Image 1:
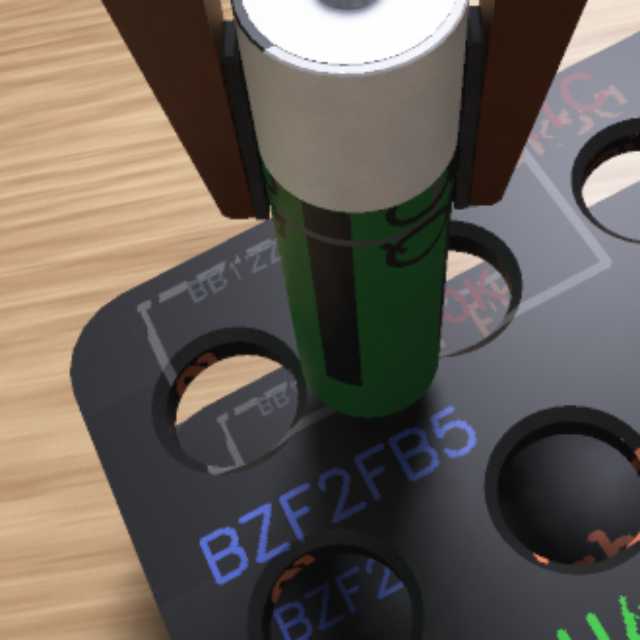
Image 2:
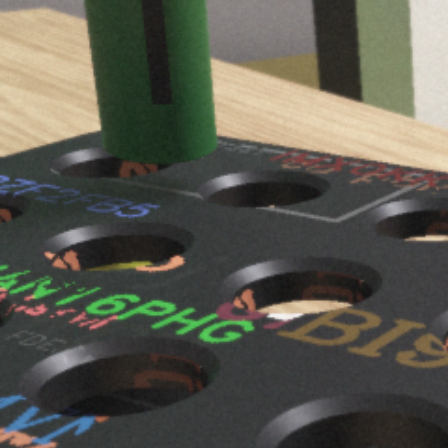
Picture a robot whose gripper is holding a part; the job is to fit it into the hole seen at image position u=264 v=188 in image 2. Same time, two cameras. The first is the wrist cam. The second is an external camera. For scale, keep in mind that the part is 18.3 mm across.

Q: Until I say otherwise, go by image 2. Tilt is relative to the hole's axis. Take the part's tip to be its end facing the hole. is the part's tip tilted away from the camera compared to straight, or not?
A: yes
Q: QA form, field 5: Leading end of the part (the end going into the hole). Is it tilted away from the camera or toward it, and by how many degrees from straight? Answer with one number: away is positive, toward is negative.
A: 6°
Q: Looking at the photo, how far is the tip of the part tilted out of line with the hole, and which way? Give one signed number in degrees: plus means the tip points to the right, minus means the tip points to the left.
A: -2°
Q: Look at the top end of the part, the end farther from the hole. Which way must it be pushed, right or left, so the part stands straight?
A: Left
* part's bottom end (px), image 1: (369, 354)
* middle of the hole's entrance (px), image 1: (442, 286)
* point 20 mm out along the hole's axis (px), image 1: (430, 208)
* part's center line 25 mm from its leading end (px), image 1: (364, 255)
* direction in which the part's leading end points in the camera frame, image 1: [0.04, 0.46, 0.89]
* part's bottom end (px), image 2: (161, 145)
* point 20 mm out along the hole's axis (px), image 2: (251, 69)
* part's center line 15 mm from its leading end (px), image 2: (151, 56)
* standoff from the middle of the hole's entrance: 7.1 mm
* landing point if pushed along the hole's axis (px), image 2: (167, 187)
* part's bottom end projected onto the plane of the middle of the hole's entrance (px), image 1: (376, 376)
